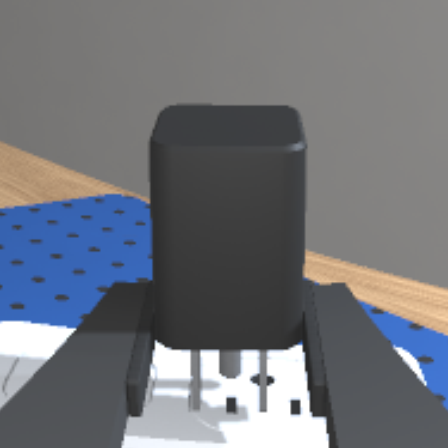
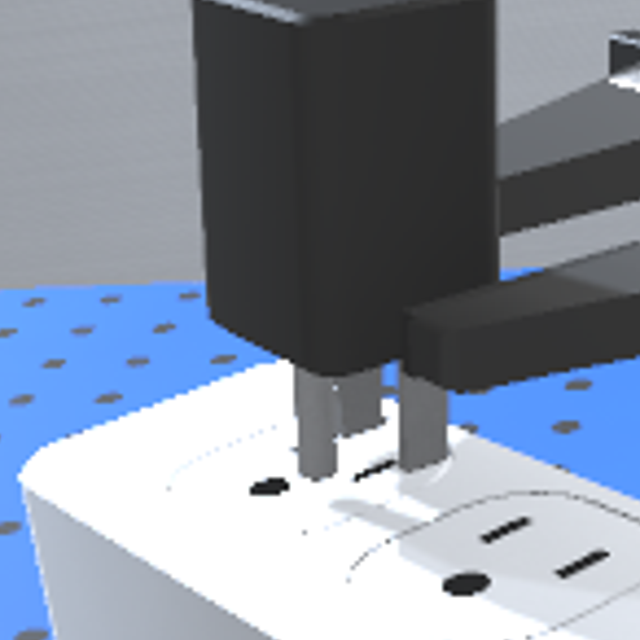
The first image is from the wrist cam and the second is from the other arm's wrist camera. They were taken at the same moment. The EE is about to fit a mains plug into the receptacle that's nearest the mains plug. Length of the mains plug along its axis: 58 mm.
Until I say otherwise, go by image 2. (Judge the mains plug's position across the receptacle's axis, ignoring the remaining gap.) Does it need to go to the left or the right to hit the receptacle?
left
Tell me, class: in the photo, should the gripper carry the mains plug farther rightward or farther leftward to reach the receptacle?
It should carry it farther leftward.
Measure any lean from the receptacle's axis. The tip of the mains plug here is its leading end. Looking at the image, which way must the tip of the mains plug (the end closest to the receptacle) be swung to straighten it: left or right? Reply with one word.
right
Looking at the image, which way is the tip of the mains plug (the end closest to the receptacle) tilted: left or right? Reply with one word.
left
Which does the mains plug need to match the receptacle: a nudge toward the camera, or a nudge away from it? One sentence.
It needs a nudge away from the camera.
